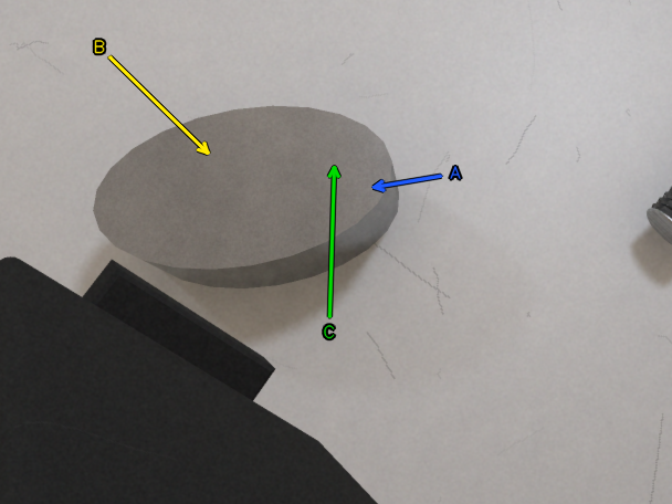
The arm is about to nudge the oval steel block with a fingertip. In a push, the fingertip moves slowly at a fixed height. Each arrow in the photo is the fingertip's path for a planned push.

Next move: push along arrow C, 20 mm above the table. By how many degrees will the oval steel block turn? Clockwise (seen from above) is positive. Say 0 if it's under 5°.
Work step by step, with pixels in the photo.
The push goes from [329, 316] to [334, 167].
In the photo, it goes mostly up.
The center of mass is at [257, 201].
The push's line passes right of the center of mass.
Pushing up, right of the center of mass, turns it counterclockwise.
Answer: -37
